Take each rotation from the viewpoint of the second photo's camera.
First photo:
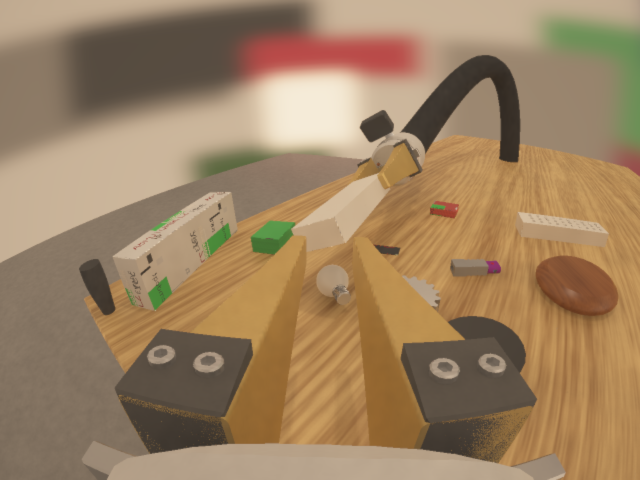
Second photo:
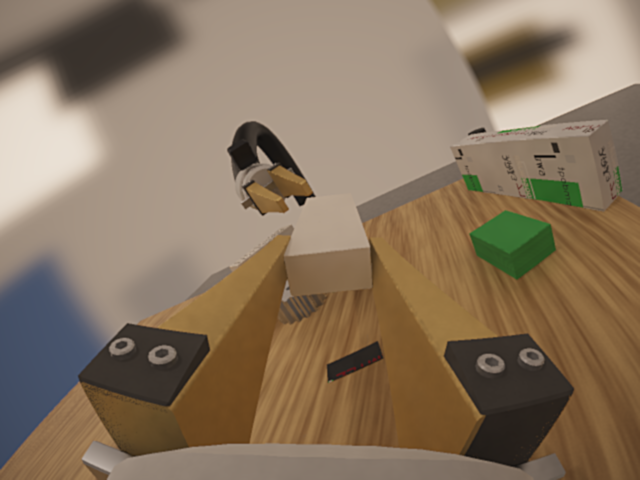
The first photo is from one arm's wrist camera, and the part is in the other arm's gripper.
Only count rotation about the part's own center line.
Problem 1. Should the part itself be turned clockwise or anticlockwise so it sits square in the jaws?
Clockwise
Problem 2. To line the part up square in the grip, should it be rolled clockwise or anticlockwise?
Clockwise
